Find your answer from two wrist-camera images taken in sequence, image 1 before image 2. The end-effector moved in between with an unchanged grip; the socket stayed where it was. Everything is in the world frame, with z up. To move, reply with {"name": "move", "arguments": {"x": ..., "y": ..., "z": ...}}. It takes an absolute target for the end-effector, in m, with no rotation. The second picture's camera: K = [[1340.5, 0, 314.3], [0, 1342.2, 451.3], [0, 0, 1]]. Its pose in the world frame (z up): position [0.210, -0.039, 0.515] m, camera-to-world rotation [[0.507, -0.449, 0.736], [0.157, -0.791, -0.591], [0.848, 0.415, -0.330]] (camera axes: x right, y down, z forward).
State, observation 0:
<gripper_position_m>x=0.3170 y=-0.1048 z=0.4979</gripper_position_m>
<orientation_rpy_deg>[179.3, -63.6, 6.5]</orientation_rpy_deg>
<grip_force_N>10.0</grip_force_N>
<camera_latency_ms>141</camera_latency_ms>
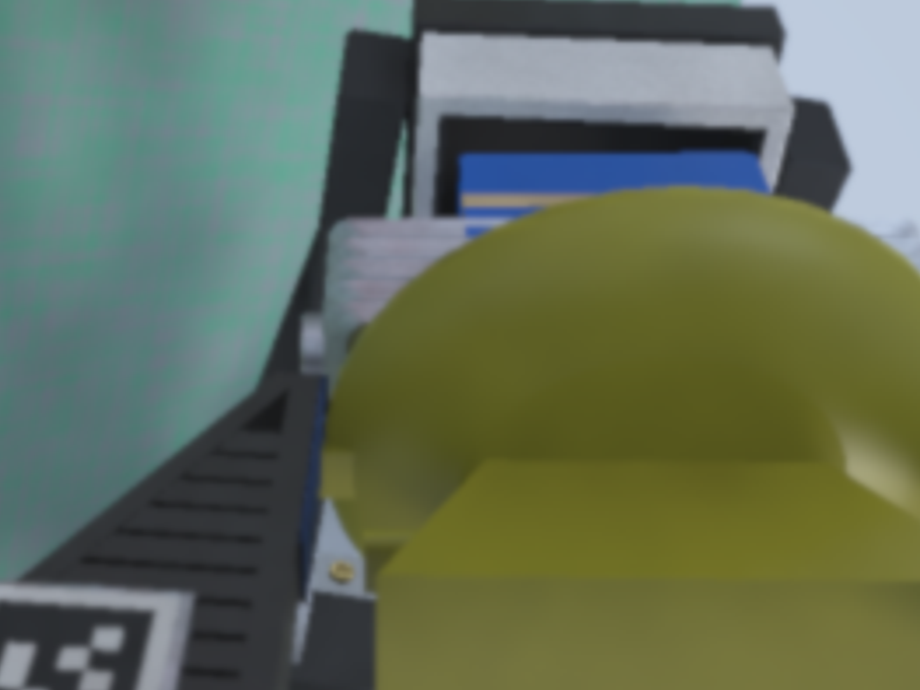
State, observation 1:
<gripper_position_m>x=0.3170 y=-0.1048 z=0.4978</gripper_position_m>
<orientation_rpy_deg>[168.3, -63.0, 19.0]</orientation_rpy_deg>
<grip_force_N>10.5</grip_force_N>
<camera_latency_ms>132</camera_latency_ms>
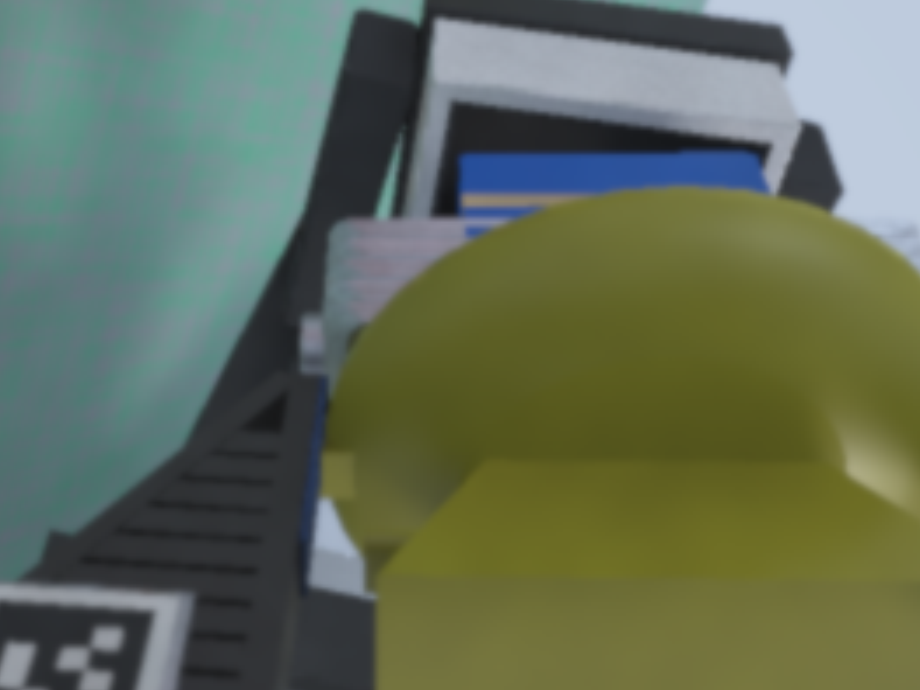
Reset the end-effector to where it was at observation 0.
{"name": "move", "arguments": {"x": 0.3170, "y": -0.1048, "z": 0.4979}}

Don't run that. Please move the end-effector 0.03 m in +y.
{"name": "move", "arguments": {"x": 0.3170, "y": -0.0748, "z": 0.4978}}
